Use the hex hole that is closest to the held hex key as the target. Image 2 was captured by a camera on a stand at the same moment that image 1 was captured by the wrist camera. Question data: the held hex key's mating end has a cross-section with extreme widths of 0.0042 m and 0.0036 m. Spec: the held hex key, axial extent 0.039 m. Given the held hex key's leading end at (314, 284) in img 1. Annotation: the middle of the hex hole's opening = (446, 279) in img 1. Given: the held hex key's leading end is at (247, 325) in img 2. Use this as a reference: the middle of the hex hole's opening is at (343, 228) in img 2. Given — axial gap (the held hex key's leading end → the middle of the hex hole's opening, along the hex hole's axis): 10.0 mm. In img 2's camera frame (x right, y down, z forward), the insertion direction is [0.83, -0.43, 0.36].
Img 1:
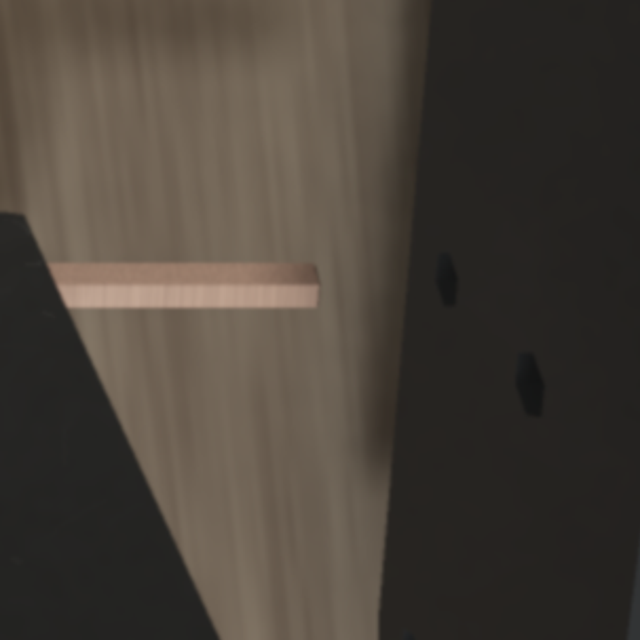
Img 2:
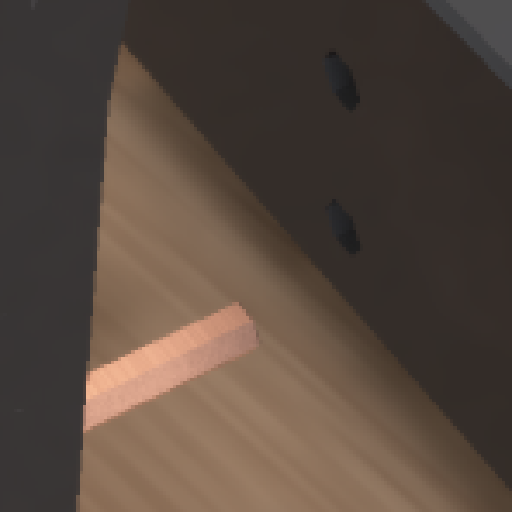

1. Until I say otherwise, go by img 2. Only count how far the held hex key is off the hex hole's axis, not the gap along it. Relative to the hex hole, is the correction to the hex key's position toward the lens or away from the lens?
Toward the lens
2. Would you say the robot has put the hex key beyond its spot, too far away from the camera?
Yes
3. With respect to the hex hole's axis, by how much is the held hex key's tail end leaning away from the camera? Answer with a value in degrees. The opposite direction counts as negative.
0
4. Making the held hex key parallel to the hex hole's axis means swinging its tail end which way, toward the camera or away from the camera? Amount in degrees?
0 degrees
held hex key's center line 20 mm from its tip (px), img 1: (81, 284)
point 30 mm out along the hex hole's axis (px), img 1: (86, 279)
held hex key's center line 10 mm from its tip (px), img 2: (132, 381)
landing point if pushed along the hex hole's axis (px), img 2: (358, 272)
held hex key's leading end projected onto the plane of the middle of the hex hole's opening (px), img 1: (430, 284)
